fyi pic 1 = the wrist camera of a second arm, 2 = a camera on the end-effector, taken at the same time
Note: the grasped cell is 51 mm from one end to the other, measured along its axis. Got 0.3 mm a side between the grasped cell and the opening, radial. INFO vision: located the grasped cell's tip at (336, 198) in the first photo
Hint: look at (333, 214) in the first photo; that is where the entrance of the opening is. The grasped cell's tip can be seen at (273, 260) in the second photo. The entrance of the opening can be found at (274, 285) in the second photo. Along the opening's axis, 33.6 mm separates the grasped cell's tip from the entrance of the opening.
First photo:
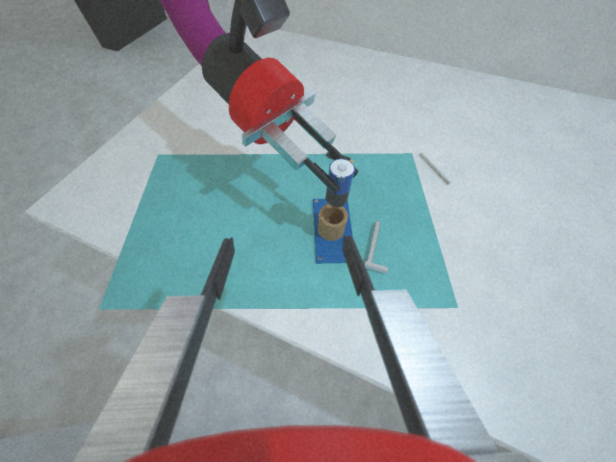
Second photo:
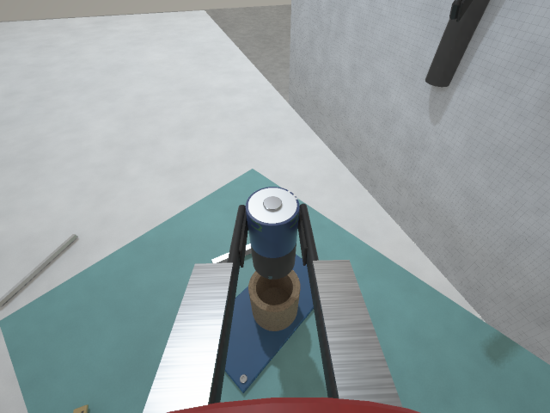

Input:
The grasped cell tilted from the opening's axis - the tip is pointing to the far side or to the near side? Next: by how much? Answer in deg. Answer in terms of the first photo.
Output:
0°
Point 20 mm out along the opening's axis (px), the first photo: (335, 205)
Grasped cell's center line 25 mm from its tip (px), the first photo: (339, 184)
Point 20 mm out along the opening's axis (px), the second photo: (274, 271)
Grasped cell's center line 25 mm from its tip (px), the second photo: (273, 235)
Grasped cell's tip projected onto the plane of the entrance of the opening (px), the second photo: (274, 285)
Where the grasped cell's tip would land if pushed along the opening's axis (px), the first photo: (333, 214)
